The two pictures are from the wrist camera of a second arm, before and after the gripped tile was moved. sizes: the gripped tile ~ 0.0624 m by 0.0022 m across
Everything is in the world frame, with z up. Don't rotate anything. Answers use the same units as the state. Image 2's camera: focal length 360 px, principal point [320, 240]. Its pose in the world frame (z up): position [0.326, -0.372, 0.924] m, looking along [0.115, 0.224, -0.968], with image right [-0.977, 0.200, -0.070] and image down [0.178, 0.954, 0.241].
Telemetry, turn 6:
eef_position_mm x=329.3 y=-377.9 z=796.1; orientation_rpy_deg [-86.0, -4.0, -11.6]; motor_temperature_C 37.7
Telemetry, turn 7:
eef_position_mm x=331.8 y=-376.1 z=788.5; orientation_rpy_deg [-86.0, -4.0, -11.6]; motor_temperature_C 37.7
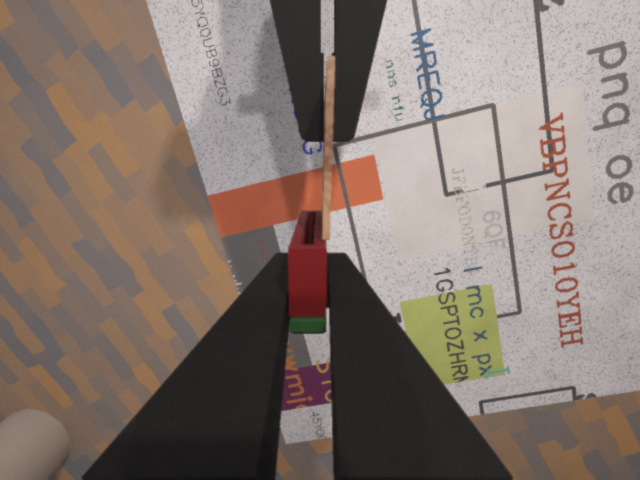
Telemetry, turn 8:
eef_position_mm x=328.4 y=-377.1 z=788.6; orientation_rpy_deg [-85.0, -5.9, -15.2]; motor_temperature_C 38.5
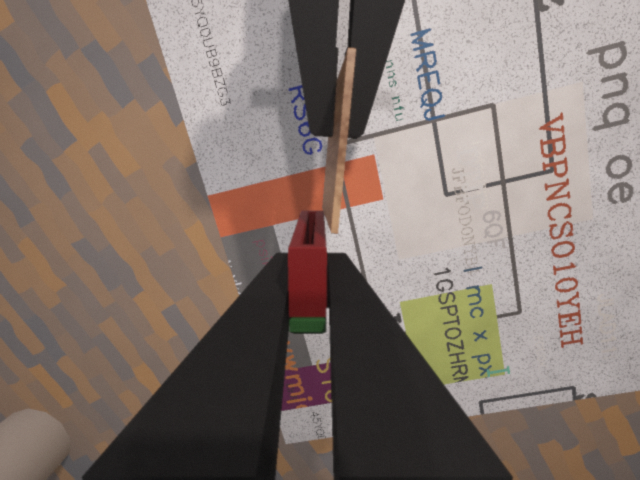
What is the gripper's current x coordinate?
328.4

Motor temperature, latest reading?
38.5 C

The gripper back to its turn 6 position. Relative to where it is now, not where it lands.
x=0.9 y=-0.8 z=7.5
